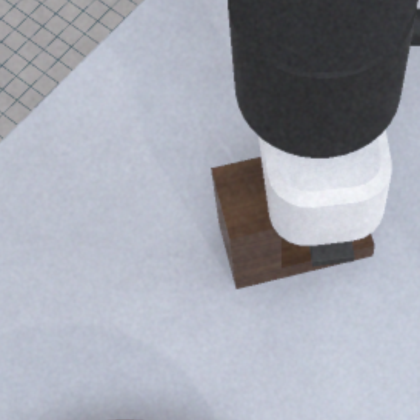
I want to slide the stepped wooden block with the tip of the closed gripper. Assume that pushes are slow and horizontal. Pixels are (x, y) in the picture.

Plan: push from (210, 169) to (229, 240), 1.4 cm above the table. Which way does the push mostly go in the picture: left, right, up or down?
down

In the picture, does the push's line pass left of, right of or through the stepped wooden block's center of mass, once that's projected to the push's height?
Left of it

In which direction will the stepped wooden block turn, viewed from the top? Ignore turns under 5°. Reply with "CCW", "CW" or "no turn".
CCW
